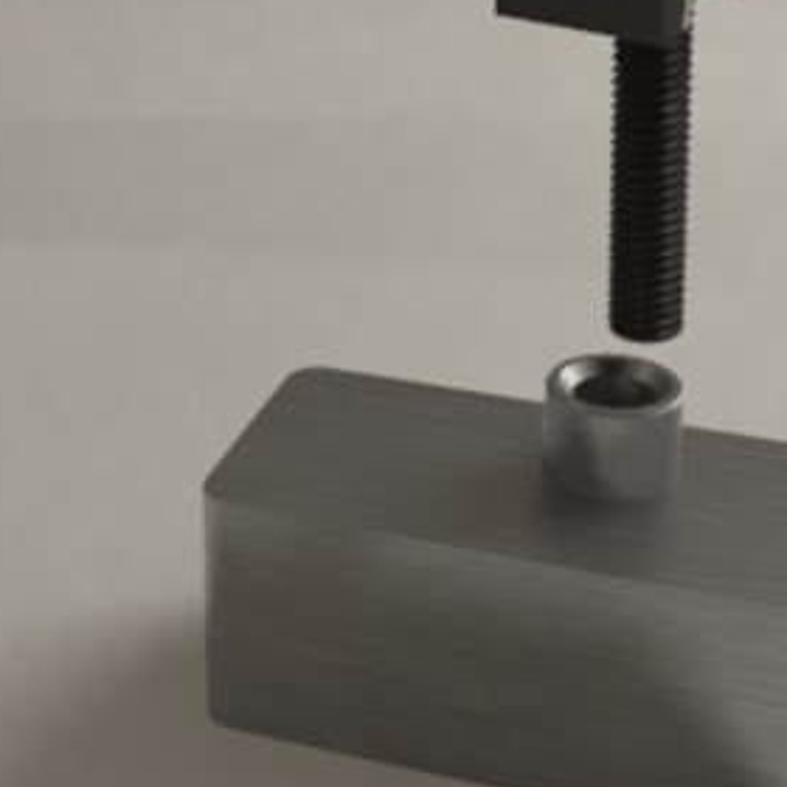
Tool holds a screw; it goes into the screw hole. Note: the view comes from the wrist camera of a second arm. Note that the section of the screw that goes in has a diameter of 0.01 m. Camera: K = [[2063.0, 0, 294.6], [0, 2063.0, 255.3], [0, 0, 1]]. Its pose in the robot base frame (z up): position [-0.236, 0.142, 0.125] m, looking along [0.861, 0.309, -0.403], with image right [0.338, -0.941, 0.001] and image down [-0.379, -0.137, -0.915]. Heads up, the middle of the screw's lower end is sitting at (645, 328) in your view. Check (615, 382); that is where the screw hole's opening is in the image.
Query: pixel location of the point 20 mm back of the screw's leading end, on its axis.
(649, 184)
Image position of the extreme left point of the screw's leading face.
(608, 327)
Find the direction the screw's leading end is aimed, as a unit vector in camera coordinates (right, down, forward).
[0.04, 0.92, 0.39]
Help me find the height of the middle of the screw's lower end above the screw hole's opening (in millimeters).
9.0
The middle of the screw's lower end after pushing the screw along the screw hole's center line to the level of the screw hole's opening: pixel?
(640, 391)
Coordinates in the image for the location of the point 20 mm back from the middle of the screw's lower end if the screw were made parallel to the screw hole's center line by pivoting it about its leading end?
(656, 185)
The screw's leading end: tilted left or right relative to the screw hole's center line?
Right
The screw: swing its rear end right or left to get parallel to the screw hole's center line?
Right
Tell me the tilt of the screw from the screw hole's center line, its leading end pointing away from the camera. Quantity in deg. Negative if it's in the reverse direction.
0
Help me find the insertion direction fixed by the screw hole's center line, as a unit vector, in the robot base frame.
[0.00, 0.00, -1.00]
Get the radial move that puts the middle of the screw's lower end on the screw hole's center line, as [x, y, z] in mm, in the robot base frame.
[1.2, 3.6, 0.0]
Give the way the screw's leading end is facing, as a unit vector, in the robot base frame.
[0.00, -0.05, -1.00]
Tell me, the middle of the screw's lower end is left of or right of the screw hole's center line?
Right
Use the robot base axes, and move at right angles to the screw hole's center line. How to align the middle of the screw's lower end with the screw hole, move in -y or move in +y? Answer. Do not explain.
+y
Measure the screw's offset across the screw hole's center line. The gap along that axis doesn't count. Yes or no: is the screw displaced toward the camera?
Yes
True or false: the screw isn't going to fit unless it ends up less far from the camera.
False
